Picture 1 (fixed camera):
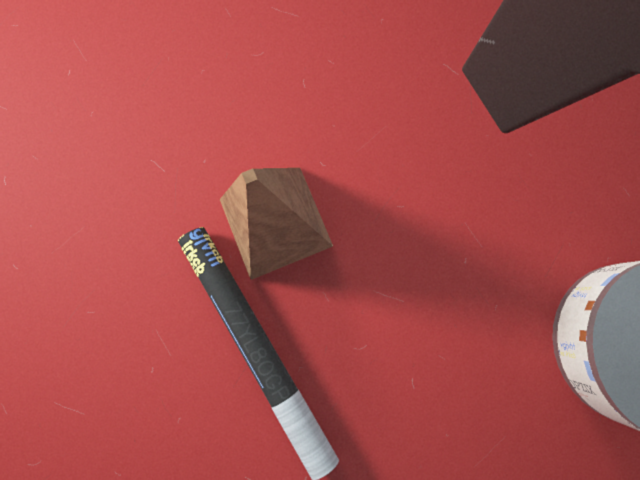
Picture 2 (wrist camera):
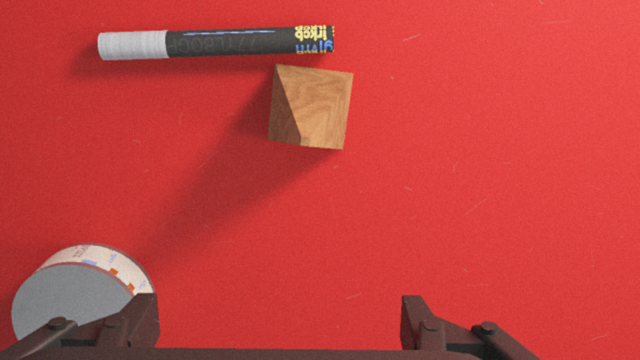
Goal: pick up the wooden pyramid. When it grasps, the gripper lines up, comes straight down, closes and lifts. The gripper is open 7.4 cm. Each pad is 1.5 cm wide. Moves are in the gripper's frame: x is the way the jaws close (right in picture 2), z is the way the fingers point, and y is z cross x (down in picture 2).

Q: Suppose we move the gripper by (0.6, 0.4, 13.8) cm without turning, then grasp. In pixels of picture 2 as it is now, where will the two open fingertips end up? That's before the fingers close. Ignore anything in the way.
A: (240, 185) and (378, 186)

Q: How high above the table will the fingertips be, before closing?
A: 7.2 cm

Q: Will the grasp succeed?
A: No.

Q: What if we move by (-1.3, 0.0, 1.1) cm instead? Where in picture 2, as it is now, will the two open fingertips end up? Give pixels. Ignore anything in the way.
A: (129, 296) and (357, 298)

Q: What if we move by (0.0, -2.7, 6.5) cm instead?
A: (197, 169) and (383, 171)
